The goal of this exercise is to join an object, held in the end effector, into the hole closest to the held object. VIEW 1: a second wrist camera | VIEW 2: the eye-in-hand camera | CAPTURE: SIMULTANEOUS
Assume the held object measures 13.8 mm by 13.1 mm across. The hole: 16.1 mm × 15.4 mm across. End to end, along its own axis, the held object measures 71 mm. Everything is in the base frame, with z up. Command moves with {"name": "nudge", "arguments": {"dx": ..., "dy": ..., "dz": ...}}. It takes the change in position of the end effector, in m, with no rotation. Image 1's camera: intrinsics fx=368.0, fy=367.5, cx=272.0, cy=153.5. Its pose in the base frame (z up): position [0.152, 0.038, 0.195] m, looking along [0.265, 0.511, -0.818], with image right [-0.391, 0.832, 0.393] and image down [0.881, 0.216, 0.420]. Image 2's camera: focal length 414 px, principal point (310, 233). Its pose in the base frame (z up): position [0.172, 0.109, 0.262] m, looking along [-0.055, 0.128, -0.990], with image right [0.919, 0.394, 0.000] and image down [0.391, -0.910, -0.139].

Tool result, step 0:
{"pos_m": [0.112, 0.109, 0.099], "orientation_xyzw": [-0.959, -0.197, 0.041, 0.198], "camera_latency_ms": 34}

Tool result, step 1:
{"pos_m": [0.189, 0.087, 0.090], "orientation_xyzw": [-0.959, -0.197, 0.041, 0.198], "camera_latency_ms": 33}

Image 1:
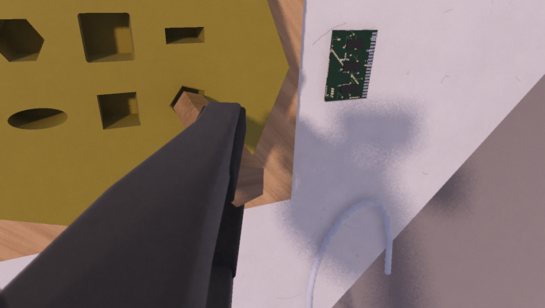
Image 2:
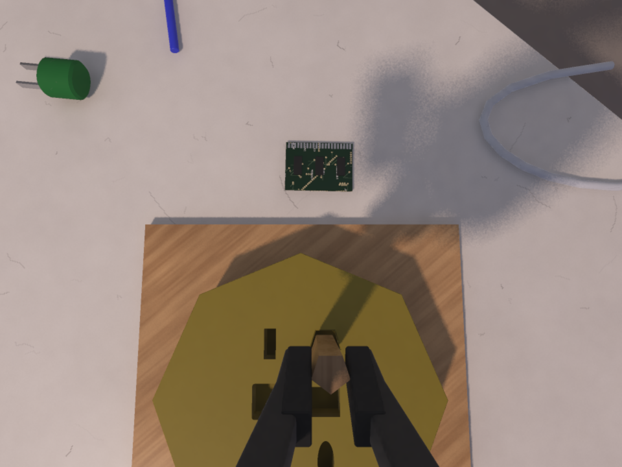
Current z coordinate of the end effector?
0.090 m
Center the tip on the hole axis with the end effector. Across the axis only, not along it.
{"name": "nudge", "arguments": {"dx": 0.000, "dy": 0.001, "dz": 0.000}}
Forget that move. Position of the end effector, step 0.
[0.112, 0.109, 0.099]
